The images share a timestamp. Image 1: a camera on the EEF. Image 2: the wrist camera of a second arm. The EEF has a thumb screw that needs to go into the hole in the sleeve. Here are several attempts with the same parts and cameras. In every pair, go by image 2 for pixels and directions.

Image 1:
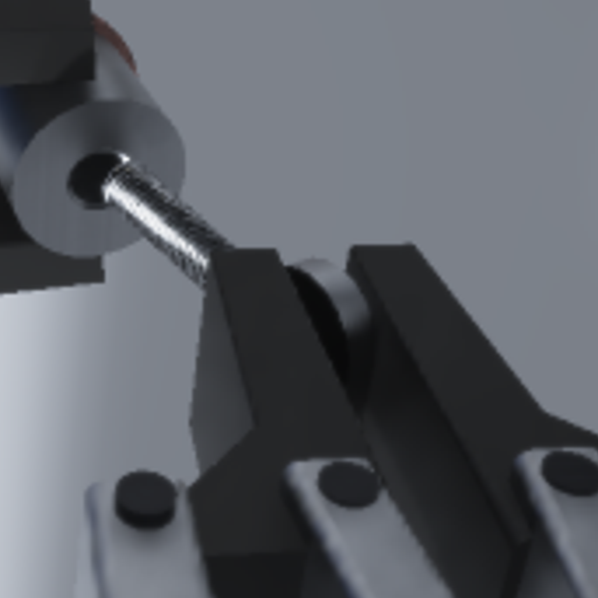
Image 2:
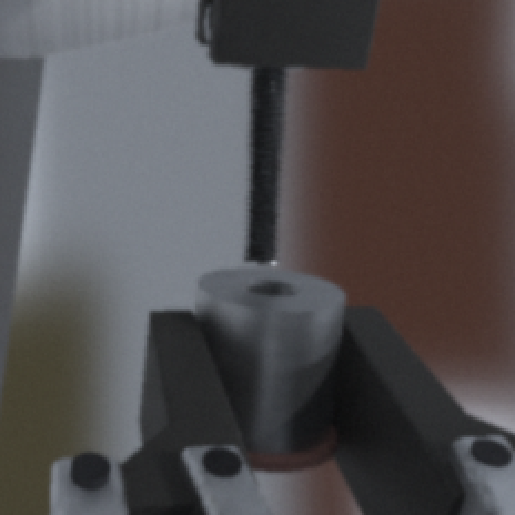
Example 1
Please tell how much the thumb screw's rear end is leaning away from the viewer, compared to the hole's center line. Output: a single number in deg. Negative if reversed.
+12
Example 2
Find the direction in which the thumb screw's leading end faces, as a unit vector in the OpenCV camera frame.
[-0.04, 1.00, 0.03]

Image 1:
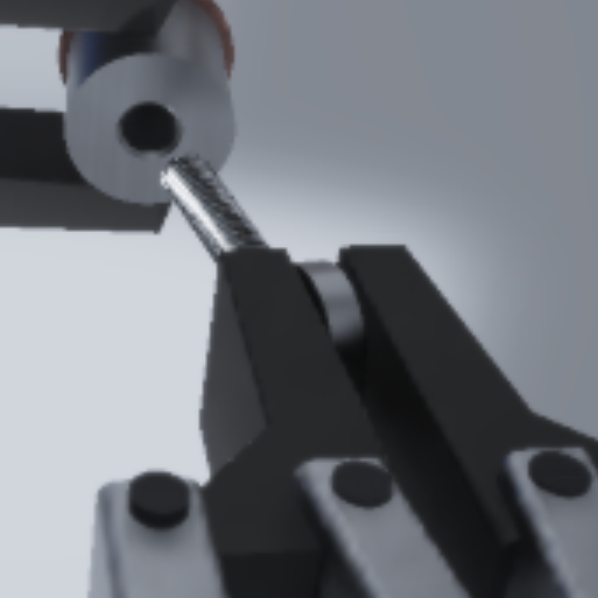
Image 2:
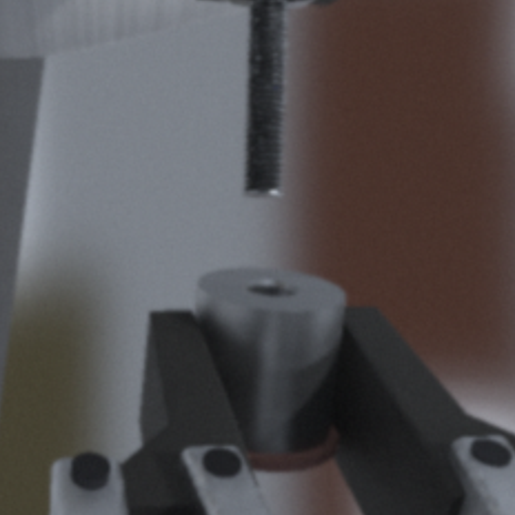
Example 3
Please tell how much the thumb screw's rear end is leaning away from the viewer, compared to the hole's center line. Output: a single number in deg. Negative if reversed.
+17
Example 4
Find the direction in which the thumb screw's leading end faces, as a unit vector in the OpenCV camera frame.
[-0.04, 1.00, -0.06]

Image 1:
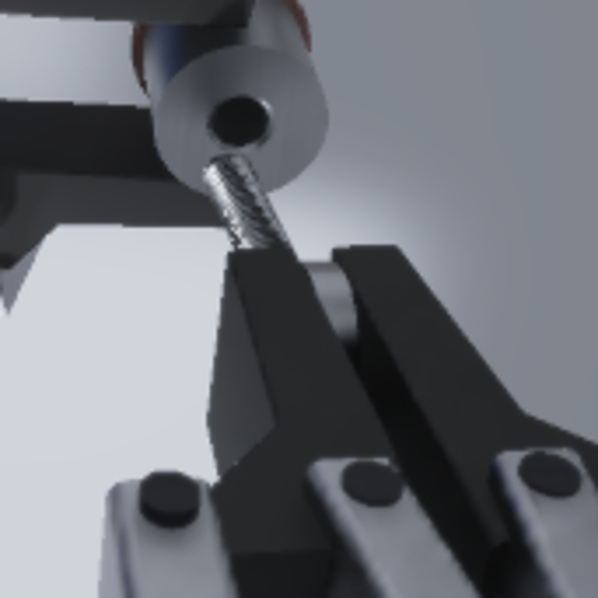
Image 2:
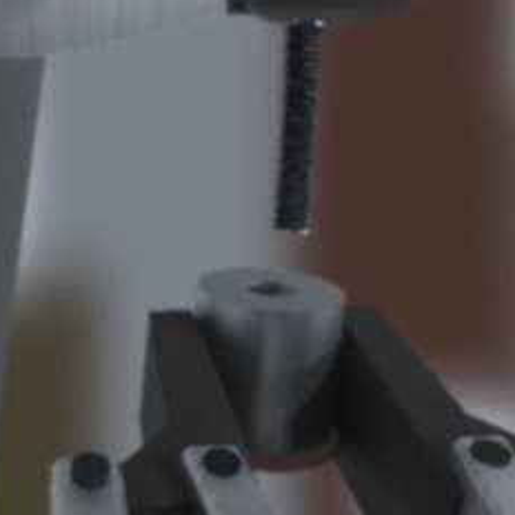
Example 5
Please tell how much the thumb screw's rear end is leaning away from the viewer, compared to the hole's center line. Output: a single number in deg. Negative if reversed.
+7
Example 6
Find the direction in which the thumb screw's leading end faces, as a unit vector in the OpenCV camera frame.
[-0.03, 0.99, 0.13]

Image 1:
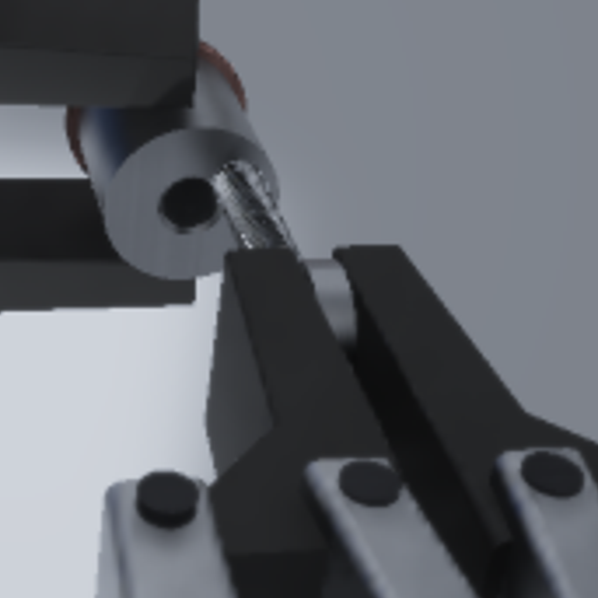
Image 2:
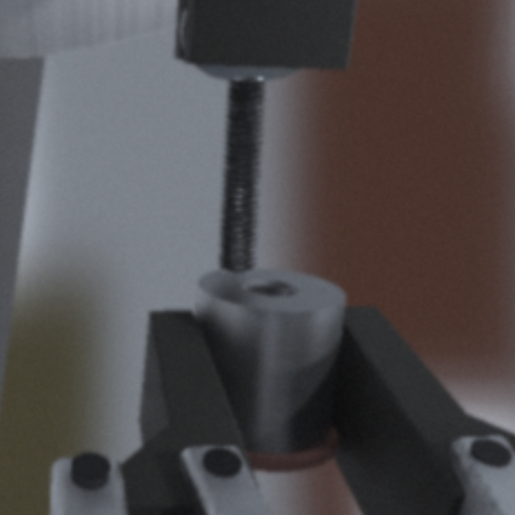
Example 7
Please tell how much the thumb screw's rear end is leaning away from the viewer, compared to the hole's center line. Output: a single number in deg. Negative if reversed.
-2
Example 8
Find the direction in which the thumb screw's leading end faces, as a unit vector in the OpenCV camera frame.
[0.00, 0.96, 0.28]

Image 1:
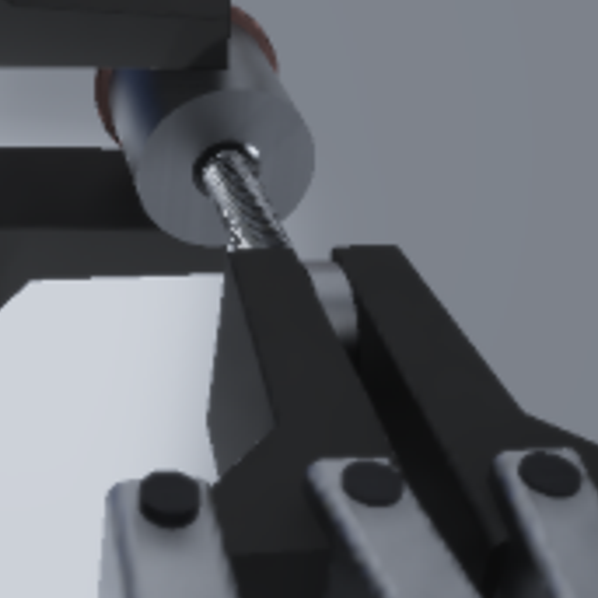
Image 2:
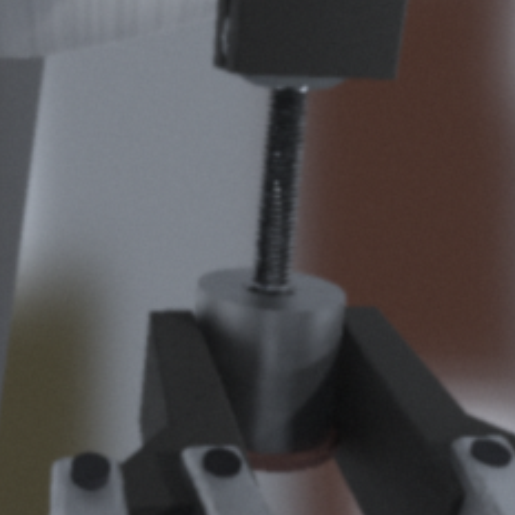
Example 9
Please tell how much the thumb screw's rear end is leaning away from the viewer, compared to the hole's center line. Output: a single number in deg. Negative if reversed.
0
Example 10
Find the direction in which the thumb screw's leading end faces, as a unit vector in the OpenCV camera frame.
[-0.03, 0.97, 0.24]
